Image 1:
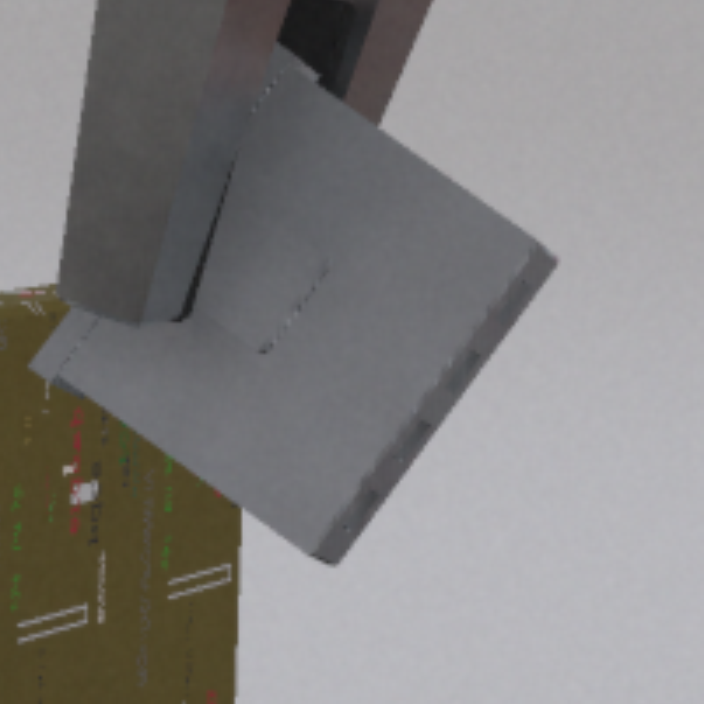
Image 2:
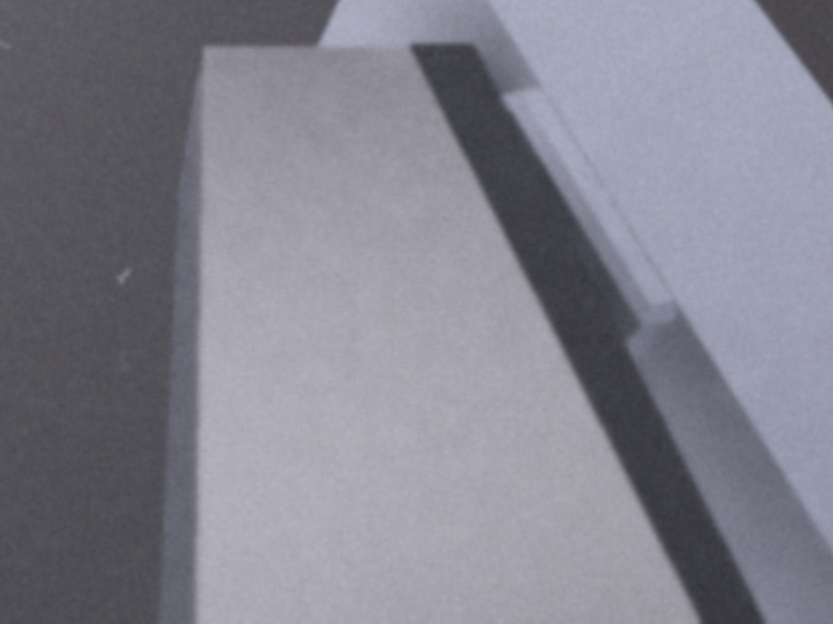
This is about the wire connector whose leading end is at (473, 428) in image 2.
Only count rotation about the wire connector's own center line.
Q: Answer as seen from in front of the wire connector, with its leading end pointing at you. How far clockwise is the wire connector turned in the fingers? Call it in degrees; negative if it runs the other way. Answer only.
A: 15
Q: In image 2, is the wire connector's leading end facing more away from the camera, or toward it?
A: Away
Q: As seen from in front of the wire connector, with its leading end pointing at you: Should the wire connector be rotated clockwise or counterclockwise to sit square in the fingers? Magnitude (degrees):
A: Counterclockwise, 15 degrees
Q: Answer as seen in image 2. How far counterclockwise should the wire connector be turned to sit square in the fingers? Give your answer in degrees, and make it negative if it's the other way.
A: -15
